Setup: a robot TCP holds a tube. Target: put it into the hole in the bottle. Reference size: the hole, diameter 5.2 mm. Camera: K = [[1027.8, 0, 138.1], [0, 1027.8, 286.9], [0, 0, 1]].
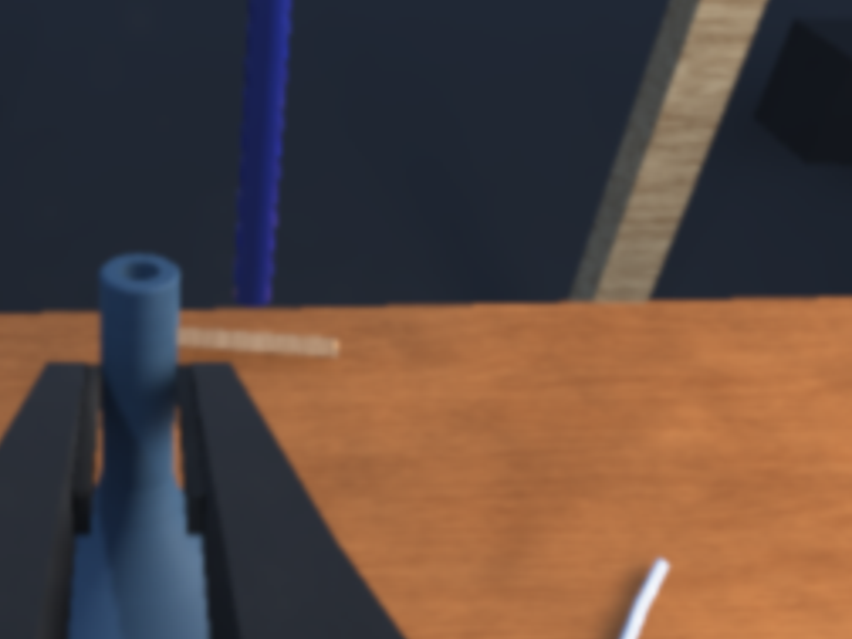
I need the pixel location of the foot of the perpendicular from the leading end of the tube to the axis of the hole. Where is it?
(140, 251)
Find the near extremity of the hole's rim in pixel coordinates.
(138, 280)
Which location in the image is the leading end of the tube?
(251, 298)
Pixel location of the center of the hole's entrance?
(139, 270)
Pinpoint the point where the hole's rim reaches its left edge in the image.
(119, 270)
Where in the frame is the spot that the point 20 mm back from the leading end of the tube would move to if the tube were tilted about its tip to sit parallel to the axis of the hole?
(263, 130)
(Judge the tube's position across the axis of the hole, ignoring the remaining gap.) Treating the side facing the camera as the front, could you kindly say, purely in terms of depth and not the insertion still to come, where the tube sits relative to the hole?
In front of it
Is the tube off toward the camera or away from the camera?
toward the camera
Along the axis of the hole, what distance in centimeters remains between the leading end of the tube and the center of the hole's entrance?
0.27 cm
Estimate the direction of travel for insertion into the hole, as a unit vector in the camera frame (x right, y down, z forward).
[-0.01, 0.88, 0.48]
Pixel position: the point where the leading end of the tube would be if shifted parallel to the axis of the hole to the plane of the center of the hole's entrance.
(250, 318)
